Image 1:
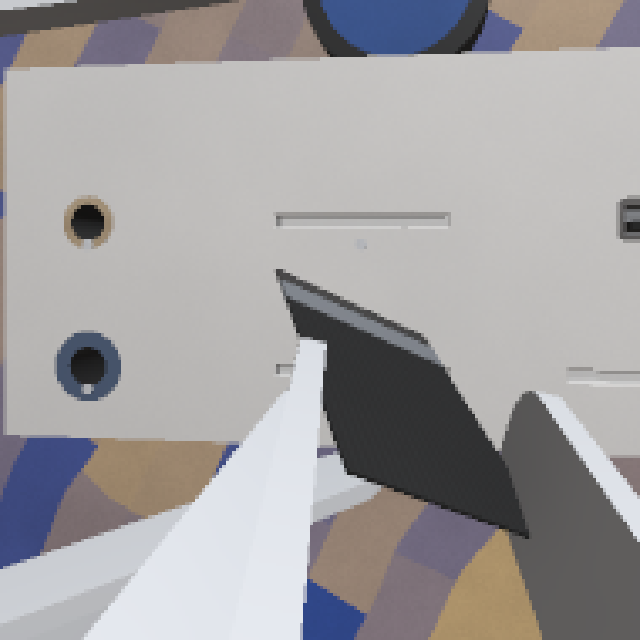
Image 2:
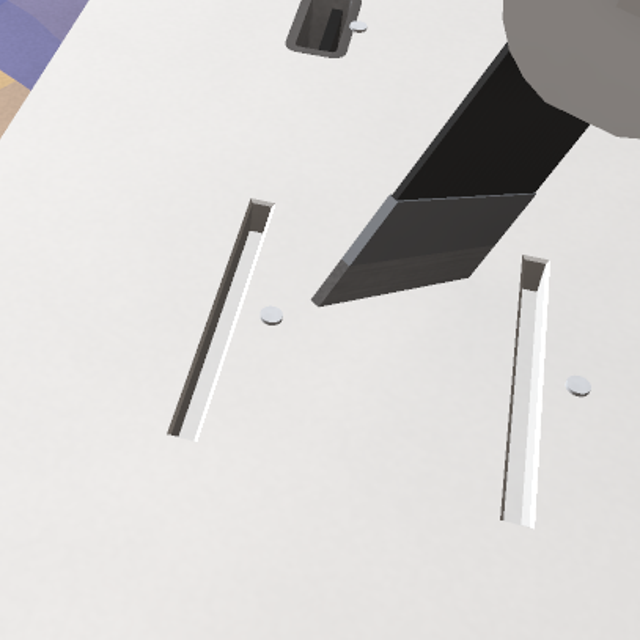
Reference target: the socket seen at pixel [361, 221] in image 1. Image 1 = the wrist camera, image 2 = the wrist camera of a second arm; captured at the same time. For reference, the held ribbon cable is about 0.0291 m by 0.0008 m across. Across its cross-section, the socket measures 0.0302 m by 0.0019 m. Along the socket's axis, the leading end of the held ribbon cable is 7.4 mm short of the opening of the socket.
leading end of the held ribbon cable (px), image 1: (352, 305)
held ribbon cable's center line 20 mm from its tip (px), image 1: (385, 369)
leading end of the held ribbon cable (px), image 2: (398, 287)
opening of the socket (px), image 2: (226, 307)
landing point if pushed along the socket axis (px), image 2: (385, 348)
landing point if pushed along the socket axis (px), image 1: (357, 303)
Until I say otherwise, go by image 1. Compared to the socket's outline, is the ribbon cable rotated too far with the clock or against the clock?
with
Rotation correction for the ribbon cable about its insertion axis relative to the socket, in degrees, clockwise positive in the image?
-30.4
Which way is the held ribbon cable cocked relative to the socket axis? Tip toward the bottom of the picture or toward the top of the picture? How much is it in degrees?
23.9° up
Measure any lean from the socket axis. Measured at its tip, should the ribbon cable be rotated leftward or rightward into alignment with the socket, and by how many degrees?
Rightward, 19.5°
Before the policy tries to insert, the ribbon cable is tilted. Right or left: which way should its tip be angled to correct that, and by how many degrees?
Right, 19.5 degrees
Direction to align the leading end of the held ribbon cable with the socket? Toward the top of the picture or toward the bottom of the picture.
up
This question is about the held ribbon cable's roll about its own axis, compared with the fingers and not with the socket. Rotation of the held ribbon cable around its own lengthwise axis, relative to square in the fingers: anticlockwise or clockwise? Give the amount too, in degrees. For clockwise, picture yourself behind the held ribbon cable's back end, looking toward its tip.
18.2° clockwise
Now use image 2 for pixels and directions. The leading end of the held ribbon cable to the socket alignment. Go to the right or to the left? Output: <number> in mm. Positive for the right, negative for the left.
-14.2
